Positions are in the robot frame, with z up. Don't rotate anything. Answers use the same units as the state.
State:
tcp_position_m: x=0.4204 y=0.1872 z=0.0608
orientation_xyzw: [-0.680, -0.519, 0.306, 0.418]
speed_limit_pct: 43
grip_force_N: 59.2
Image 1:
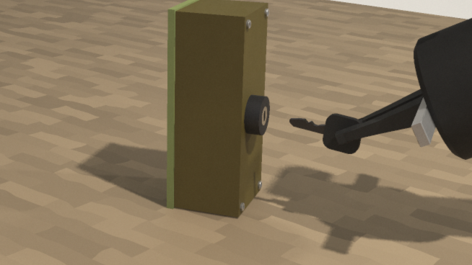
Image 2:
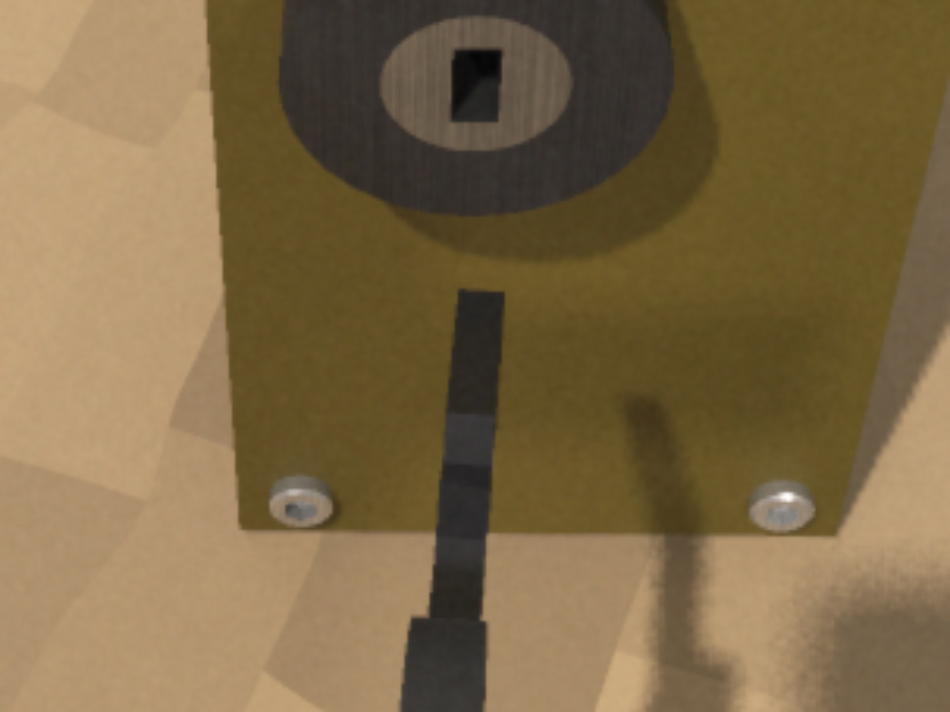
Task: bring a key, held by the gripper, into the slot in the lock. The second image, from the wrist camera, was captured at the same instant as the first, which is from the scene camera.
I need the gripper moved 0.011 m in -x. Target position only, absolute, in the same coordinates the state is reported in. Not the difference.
x=0.4094 y=0.1872 z=0.0608
